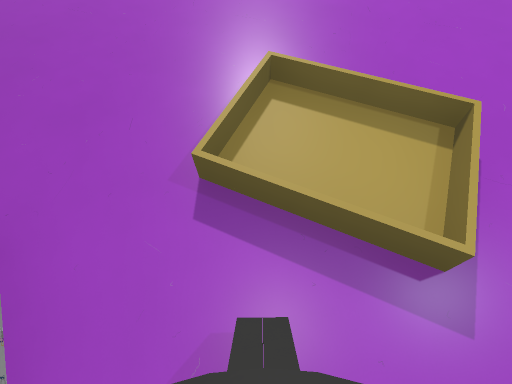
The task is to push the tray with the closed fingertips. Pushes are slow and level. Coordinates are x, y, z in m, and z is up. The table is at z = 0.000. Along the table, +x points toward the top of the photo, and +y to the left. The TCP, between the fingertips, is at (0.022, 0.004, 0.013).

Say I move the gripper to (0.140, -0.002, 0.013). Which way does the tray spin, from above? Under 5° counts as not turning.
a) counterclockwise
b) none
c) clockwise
c

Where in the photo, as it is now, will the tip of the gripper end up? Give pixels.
(270, 129)

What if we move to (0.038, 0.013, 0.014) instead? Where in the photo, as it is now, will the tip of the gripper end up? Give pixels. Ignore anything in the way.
(242, 291)

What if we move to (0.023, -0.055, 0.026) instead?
(419, 324)

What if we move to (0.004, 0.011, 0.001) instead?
(247, 382)

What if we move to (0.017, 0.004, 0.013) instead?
(262, 345)
